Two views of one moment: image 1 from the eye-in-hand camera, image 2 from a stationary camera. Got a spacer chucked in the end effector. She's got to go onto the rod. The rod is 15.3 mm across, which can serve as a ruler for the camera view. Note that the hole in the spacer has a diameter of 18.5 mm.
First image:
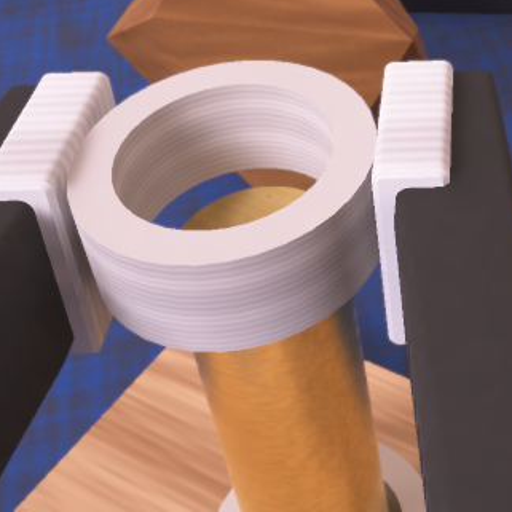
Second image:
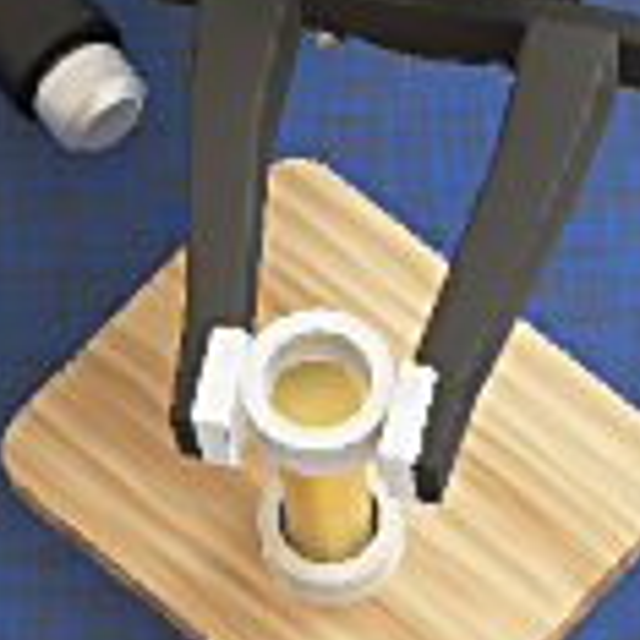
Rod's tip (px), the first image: [256, 245]
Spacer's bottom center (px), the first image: [244, 238]
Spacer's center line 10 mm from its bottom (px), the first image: [224, 153]
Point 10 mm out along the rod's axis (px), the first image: [237, 160]
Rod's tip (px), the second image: [315, 402]
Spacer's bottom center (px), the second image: [320, 407]
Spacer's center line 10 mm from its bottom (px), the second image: [317, 380]
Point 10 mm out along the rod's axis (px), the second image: [312, 374]
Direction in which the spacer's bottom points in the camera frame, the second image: [0.01, 0.30, 0.95]
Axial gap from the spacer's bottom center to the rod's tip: 0.0002 m
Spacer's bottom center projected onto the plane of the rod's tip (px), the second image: [320, 407]
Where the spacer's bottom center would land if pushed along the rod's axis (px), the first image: [245, 239]

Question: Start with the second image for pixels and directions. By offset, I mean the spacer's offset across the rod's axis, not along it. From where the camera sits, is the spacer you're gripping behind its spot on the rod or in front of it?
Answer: In front

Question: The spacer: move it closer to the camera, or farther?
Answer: Farther

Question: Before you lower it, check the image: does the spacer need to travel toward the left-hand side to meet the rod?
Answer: Yes

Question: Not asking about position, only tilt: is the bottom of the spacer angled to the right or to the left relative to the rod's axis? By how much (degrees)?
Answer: 0°

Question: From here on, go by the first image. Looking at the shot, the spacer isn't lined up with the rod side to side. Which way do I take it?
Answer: Right

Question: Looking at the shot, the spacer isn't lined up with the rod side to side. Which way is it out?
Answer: Left
